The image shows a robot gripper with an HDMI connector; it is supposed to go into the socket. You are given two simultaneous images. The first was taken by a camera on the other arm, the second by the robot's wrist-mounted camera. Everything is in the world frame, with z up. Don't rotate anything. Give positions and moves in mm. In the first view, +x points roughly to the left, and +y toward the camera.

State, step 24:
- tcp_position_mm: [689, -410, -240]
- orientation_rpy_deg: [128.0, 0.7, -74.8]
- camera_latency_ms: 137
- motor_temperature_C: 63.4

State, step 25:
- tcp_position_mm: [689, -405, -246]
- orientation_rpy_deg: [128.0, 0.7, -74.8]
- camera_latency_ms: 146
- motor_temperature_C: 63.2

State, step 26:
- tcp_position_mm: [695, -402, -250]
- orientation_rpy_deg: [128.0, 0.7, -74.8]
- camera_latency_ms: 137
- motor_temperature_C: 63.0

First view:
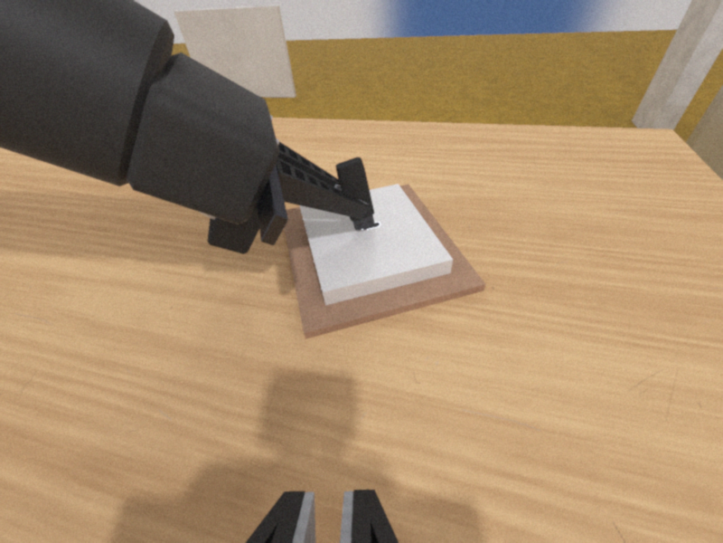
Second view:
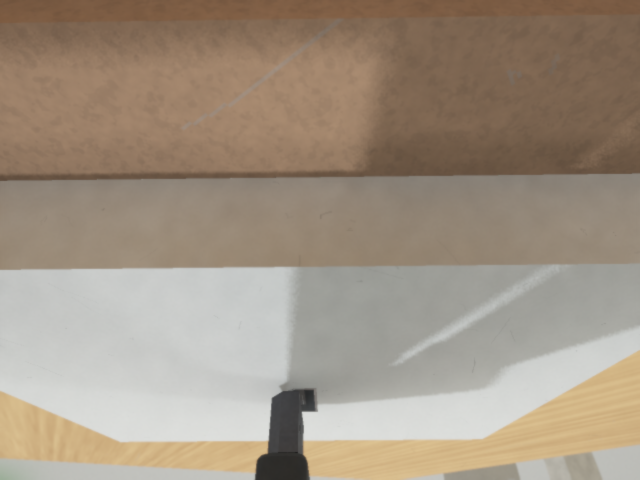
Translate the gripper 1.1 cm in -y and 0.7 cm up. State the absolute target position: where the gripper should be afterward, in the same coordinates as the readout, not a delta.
[695, -413, -243]
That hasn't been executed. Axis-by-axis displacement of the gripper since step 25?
[6, 3, -4]
